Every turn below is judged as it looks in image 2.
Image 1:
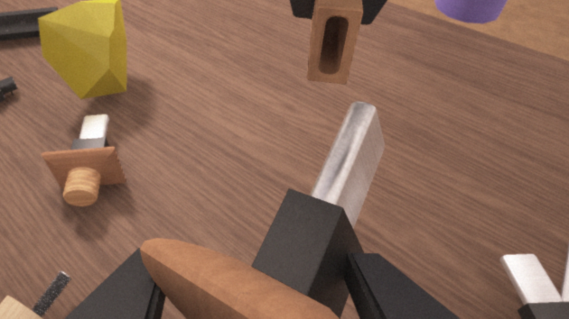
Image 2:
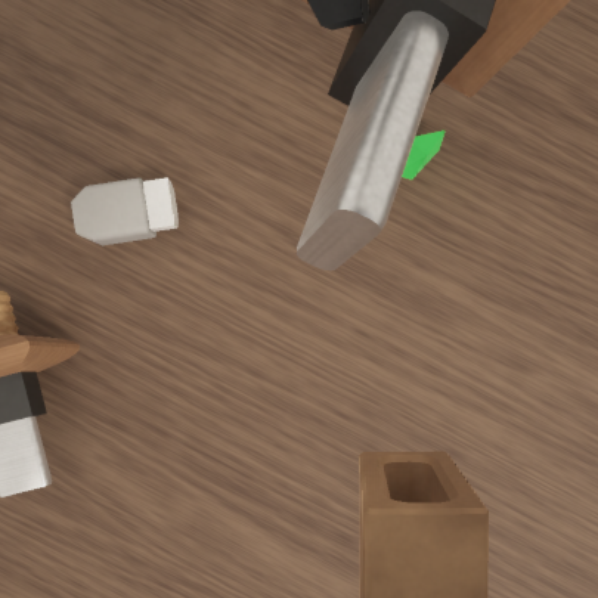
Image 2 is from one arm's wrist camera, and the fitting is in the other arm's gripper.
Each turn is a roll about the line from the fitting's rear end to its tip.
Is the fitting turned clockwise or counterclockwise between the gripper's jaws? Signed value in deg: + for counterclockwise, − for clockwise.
-27
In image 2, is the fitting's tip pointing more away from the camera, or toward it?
Toward
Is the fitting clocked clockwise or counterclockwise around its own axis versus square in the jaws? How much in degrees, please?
Clockwise, 27°
